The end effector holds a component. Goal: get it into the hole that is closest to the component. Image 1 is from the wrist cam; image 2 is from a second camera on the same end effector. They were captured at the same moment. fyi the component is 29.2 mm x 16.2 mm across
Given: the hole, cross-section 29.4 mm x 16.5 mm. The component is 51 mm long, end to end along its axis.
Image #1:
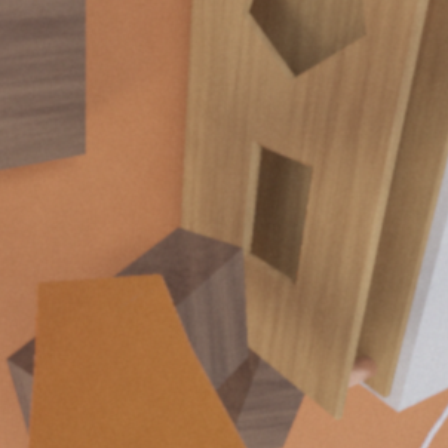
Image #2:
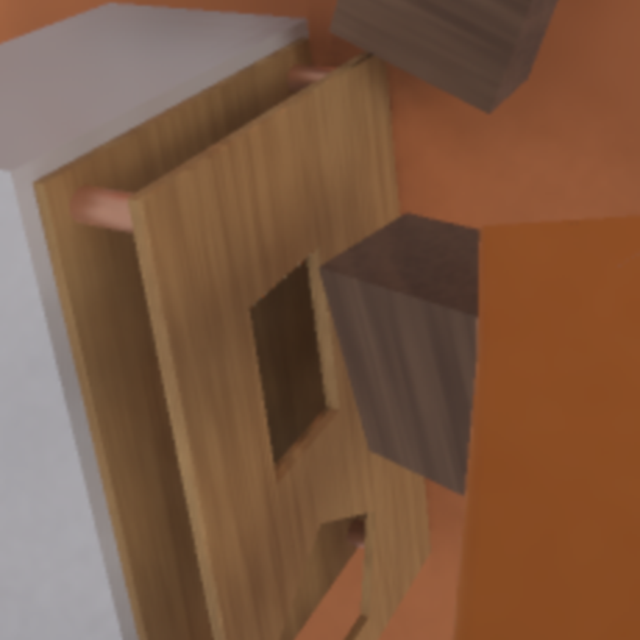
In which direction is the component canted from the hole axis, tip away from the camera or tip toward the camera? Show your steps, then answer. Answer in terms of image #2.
If it were straight, the component would be seen about 64° from end-on
It's seen about 45° from end-on
Its rear end leans 64 - 45 = 19° toward the camera, so its tip points away from the camera
=> Away

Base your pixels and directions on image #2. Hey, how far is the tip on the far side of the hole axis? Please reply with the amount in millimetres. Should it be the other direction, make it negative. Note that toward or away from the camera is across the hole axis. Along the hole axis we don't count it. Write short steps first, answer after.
Image #2: tip at (387, 330), hole at (298, 363)
Image #1: tip at (213, 291), hole at (273, 215)
Let g be the gap along the axis, d the offset away from image #2's camera, and s the offset downward in image #2
s ≈ -7.3 mm
In image #2 it looks 10.8 mm out along the axis: 0.86 g + 0.51 d + 0.01 s = 10.8
In image #1 it looks 12.5 mm across the axis (down is positive): -0.96 d - 0.27 s = 12.5
Solving: g = 19.1 mm, d = -11.0 mm
=> -11.0

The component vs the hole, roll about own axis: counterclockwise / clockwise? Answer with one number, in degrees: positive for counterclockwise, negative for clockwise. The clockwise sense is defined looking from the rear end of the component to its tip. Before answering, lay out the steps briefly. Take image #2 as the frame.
Across its tip, its midline runs from (364, 238) to (410, 417)
Matched to the hole, that would run from (367, 236) to (407, 419)
So it's rolled about 3° counterclockwise
=> 3

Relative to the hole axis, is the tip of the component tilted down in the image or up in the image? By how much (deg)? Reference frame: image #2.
Up, 6 degrees
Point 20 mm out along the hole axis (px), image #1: (203, 236)
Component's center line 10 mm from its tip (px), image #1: (187, 315)
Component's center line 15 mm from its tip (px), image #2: (464, 357)
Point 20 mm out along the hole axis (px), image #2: (412, 390)
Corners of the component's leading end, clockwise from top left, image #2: (318, 267), (406, 212), (448, 386), (369, 450)
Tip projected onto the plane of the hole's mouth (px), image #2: (273, 306)
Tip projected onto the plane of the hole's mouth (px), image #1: (279, 269)
